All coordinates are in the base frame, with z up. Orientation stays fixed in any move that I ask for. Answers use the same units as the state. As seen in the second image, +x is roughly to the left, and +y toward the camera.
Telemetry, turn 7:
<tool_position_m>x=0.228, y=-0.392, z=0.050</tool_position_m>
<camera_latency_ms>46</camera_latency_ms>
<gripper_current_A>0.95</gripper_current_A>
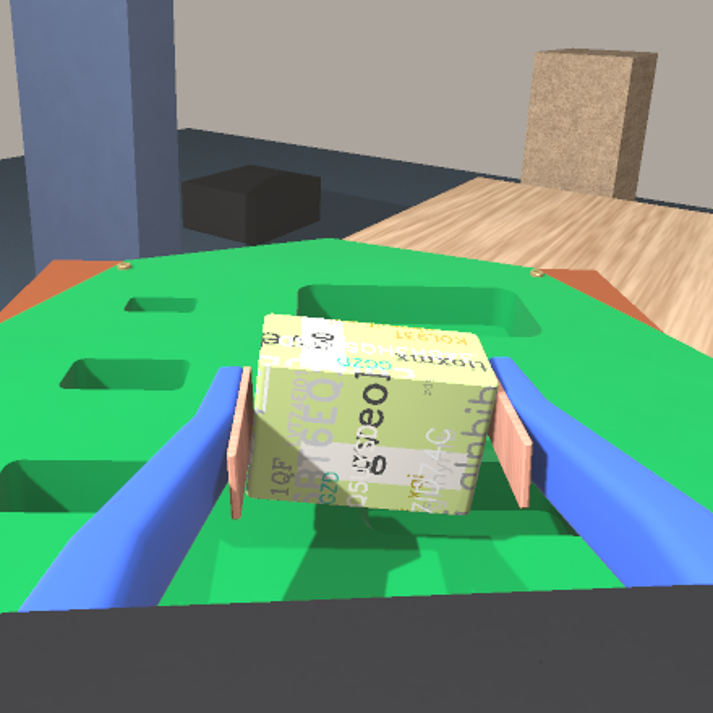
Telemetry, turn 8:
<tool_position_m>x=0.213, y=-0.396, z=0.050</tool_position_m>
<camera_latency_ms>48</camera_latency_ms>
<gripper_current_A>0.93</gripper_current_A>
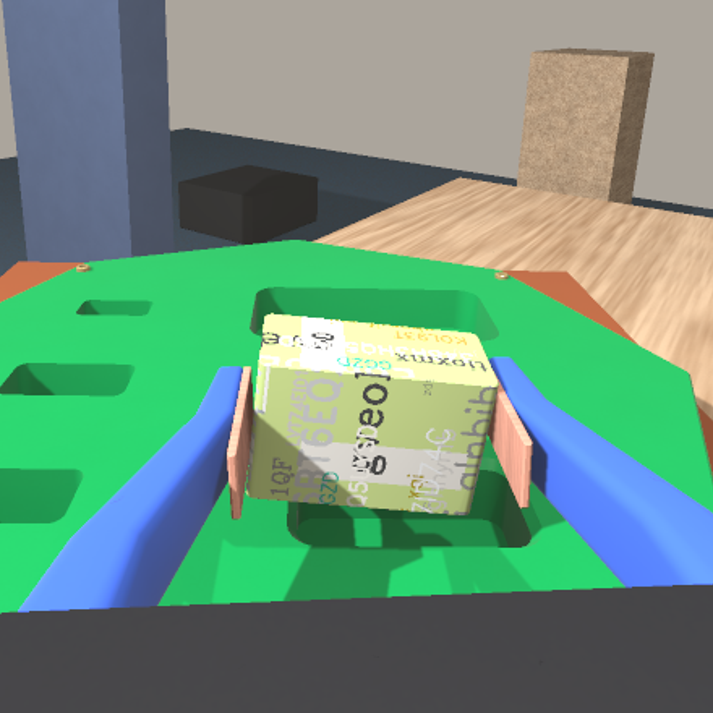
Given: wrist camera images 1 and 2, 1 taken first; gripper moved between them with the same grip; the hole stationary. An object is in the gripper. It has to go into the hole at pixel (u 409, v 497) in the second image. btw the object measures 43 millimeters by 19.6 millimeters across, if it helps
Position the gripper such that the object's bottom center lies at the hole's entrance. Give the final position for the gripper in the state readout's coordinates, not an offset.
x=0.201, y=-0.404, z=0.038
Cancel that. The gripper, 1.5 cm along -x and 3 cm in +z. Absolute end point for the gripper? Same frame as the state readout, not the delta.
x=0.198, y=-0.396, z=0.080
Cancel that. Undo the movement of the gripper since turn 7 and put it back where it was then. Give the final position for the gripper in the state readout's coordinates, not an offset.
x=0.228, y=-0.392, z=0.050
